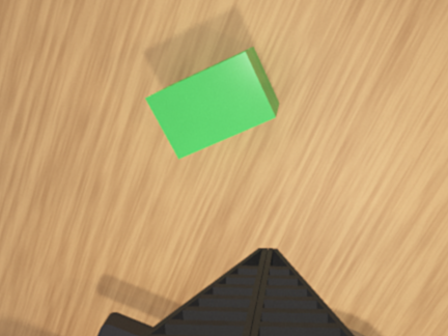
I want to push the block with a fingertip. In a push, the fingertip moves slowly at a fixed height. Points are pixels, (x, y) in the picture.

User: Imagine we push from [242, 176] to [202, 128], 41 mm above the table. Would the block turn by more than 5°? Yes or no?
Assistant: Yes
